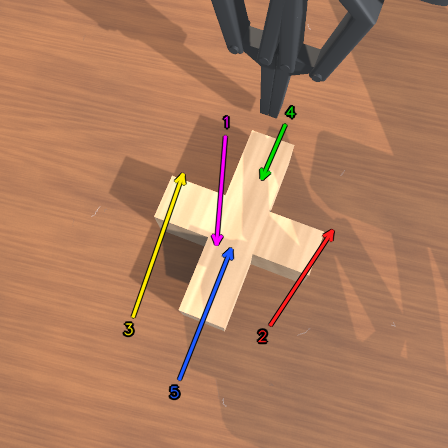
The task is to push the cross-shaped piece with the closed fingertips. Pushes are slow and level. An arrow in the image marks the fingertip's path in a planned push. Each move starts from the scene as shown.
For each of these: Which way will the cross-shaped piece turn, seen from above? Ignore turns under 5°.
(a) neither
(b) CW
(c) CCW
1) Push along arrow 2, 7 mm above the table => c
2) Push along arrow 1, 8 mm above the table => c
